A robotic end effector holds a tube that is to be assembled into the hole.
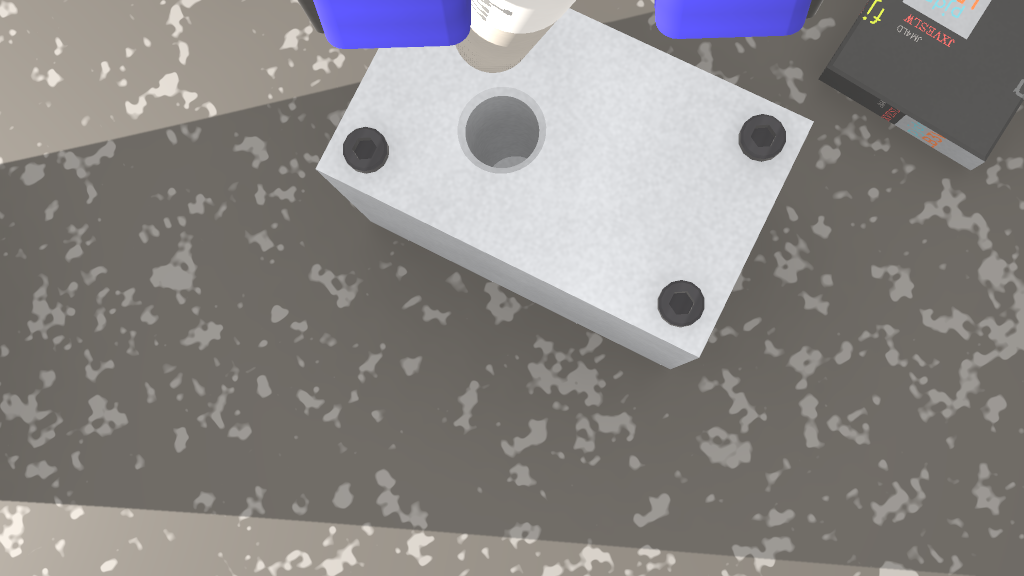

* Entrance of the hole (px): (501, 130)
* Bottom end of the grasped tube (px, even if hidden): (492, 33)
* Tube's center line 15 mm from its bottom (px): (499, 17)
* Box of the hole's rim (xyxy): [464, 93, 538, 166]
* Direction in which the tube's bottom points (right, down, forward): [-0.07, -0.13, 0.99]
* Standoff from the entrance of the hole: 0.029 m
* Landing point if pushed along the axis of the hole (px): (507, 104)

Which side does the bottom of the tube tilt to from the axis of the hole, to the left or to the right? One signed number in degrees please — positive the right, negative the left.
-4

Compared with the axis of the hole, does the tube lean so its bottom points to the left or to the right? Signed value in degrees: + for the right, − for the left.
-4

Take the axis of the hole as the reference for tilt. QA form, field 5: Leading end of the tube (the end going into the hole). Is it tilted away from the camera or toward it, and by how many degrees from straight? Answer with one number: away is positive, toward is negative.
15°

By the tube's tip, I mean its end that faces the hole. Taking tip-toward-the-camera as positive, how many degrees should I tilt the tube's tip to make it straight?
15 degrees

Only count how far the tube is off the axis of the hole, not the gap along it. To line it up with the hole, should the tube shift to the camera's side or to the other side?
the camera's side

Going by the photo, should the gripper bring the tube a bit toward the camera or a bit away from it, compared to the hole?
A bit toward the camera, 3 mm.
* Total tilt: 15°
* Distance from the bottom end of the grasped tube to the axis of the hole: 0.004 m
